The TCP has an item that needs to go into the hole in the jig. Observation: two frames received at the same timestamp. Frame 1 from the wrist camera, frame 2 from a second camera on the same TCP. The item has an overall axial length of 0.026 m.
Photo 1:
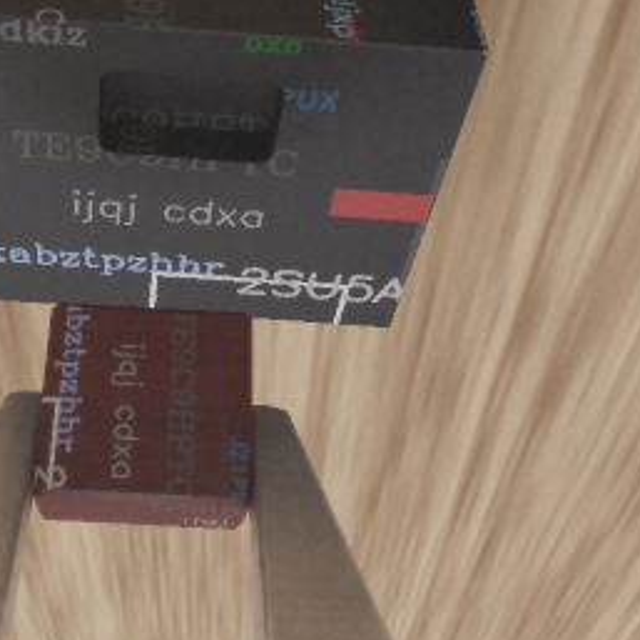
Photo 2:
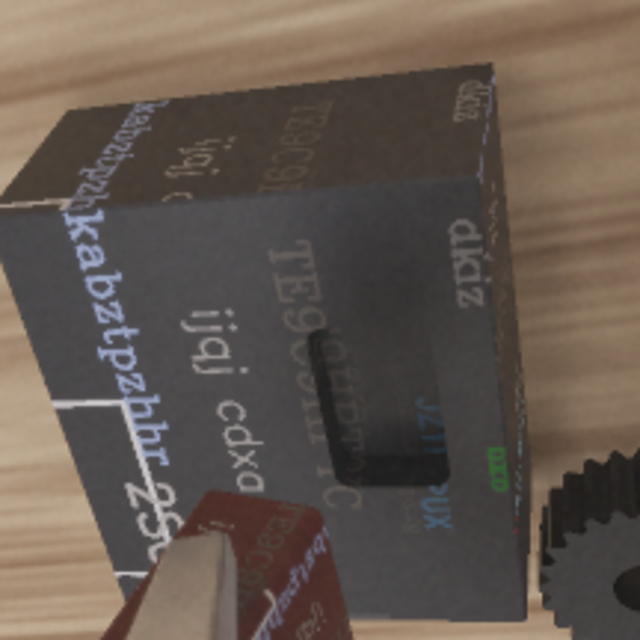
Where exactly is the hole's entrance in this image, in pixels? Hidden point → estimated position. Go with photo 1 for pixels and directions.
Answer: (189, 118)
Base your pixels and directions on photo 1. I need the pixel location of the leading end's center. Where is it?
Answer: (151, 327)
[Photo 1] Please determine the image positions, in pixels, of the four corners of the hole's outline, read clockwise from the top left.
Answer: (99, 69), (287, 83), (271, 164), (97, 151)
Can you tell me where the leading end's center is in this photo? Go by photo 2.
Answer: (287, 578)
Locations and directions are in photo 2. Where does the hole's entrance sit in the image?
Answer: (380, 410)
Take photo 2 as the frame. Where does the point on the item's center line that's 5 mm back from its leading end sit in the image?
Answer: (269, 607)
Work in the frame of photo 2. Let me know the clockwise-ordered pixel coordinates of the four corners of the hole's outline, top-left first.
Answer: (303, 329), (428, 322), (452, 486), (337, 488)
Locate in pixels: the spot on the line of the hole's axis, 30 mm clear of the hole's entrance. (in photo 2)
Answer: (351, 553)
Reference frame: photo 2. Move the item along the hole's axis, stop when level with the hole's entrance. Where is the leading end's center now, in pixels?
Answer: (335, 389)
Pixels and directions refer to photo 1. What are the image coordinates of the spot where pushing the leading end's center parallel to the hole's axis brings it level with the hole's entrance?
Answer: (162, 143)
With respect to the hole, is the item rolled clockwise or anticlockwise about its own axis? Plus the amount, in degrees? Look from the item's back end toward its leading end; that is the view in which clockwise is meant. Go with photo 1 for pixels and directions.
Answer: 1° anticlockwise
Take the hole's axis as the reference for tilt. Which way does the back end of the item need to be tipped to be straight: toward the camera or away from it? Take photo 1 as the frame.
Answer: The back end needs to be tipped toward the camera.
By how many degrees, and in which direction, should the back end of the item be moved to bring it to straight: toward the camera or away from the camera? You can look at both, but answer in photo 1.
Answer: 15°, toward the camera
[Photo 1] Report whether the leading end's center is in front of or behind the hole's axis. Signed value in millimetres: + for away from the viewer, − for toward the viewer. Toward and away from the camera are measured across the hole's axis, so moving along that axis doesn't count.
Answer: +5.9
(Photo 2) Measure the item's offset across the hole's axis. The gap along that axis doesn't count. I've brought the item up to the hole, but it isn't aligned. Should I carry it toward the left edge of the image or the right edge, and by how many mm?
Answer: The right edge, 7.1 mm
